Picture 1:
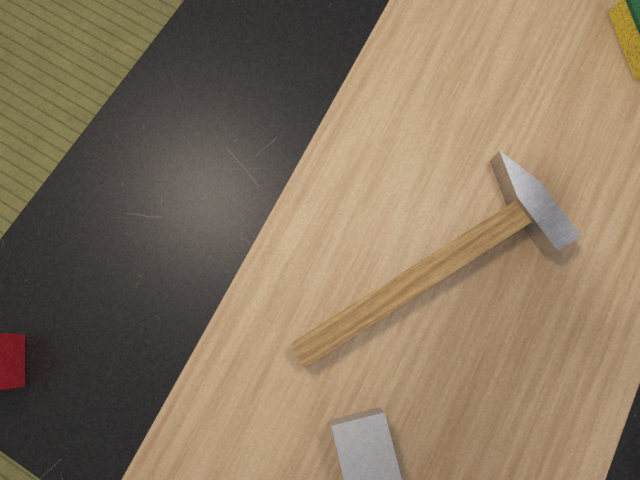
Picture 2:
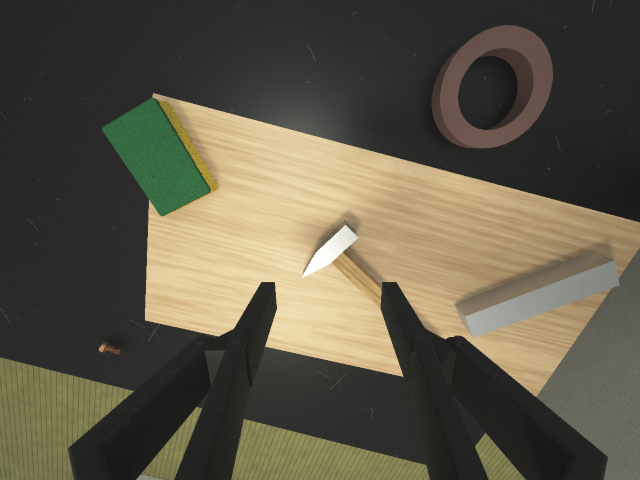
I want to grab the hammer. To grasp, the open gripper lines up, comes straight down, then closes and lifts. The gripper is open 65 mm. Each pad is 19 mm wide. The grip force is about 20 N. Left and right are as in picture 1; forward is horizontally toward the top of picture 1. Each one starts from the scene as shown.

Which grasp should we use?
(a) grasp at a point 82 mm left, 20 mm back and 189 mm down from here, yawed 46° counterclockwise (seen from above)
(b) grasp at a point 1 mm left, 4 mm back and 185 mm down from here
(a)

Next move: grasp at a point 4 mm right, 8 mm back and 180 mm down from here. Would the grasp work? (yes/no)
no

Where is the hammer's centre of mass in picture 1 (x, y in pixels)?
(518, 218)

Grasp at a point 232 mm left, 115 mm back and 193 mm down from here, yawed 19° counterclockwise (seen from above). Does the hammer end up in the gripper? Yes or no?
No

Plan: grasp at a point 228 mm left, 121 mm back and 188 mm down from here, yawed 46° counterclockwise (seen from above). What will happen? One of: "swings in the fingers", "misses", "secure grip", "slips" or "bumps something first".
swings in the fingers

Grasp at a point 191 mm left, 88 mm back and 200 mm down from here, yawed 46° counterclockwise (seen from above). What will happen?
A finger hits the table on the way in.

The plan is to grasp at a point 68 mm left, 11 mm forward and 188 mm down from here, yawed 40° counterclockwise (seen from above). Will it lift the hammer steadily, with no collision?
Yes

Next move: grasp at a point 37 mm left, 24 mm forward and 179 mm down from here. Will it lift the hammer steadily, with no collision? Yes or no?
No

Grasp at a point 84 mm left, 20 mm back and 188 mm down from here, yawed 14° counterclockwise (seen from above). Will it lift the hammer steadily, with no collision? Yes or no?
Yes

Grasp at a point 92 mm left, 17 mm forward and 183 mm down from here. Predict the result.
A finger hits the hammer on the way in.
